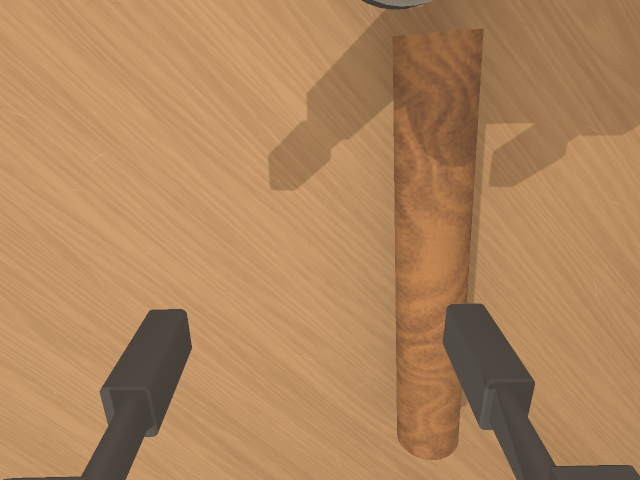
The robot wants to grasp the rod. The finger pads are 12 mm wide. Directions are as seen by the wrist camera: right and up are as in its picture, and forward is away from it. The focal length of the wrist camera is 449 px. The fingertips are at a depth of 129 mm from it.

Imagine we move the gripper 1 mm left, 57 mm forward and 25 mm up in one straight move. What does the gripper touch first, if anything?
The rod

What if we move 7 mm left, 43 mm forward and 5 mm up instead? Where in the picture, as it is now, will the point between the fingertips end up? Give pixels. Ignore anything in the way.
(298, 293)

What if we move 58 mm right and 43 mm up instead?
(520, 179)
